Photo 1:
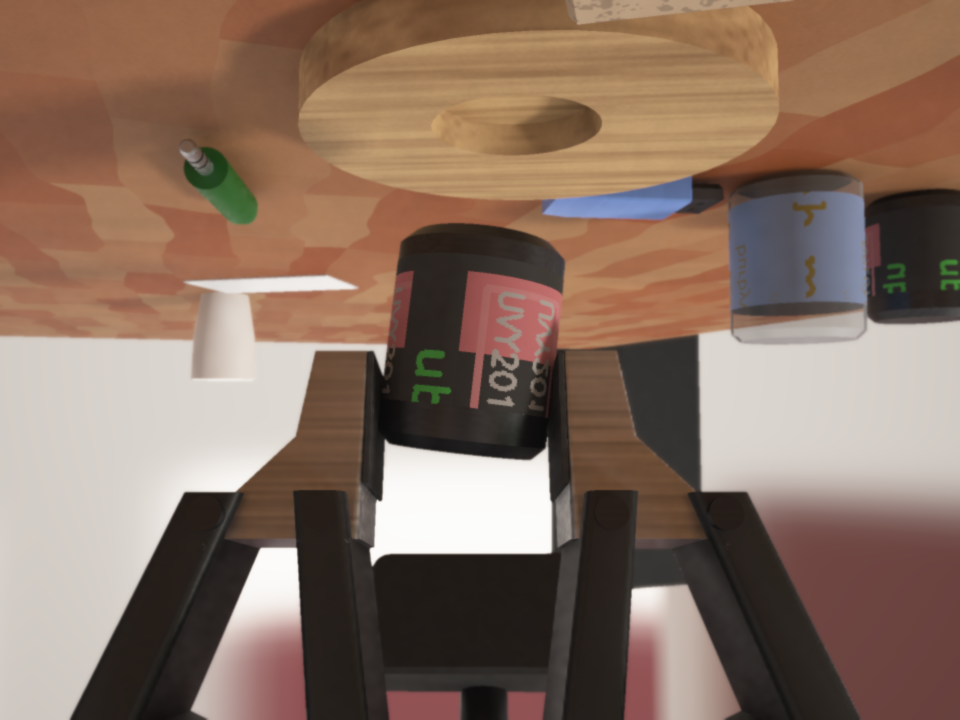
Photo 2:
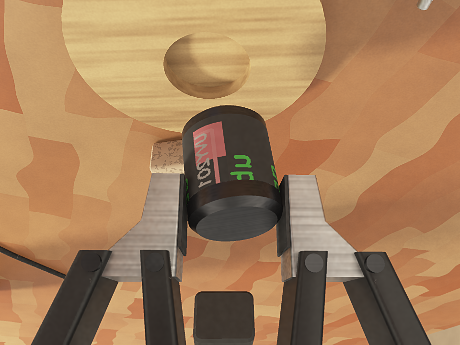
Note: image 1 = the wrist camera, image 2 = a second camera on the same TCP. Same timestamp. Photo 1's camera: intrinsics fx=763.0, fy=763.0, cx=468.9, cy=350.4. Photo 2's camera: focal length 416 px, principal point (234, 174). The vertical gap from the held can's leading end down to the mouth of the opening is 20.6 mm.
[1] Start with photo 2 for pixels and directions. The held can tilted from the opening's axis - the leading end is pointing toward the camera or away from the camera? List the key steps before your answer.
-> Leading end at (223, 128)
30 mm back along its center line: (235, 215)
If it were straight, that would be at (223, 214)
The difference has a component of 1.7 px away from the camera
At about 1.72 px/mm, that's 1.7 / 1.72 = 1.0 mm
Its tail end leans asin(1.0 / 30) = 2° that way, so its leading end points toward the camera
Final answer: toward
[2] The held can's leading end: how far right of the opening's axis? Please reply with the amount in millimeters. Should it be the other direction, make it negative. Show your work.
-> Leading end at (223, 128), opening at (207, 68)
Gap along the axis ≈ 20.6 mm
Pushed straight in, it lands at (224, 81)
Its miss has a component of 16.9 px right
Scale that way ≈ 3.01 px/mm
Offset = 16.9 / 3.01 = 5.6 mm
Final answer: 5.6
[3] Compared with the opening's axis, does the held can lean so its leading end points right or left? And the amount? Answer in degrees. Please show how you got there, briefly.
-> Leading end at (223, 128)
30 mm back along its center line: (235, 215)
If it were straight, that would be at (223, 214)
The difference has a component of 12.7 px right
At about 3.66 px/mm, that's 12.7 / 3.66 = 3.5 mm
Its tail end leans asin(3.5 / 30) = 7° that way, so its leading end points left
Final answer: left, 7 deg
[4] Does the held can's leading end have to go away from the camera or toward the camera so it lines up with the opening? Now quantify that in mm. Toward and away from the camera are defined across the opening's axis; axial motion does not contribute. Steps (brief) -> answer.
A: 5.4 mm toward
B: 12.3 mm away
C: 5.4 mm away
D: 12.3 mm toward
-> Photo 2: leading end at (223, 128), opening at (207, 68)
Photo 1: leading end at (483, 243), opening at (516, 128)
Let g be the gap along the axis, d the offset away from photo 2's camera, and s the offset to the right in photo 2
s ≈ 5.6 mm
In photo 2 it looks 17.8 mm out along the axis: 0.68 g + 0.74 d - 0.02 s = 17.8
In photo 1 it looks 17.3 mm out along the axis: 0.94 g - 0.34 d - 0.03 s = 17.3
Solving: g = 20.5 mm, d = 5.4 mm
Final answer: A
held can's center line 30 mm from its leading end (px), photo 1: (462, 432)
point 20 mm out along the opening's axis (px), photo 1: (516, 246)
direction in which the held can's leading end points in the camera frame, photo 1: [0.11, -0.99, 0.10]
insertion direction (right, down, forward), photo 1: [0.00, -1.00, 0.06]
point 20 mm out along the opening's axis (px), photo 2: (205, 114)
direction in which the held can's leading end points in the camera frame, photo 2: [-0.12, -0.85, 0.51]
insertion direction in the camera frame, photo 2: [-0.01, -0.84, 0.55]
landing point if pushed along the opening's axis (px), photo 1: (483, 115)
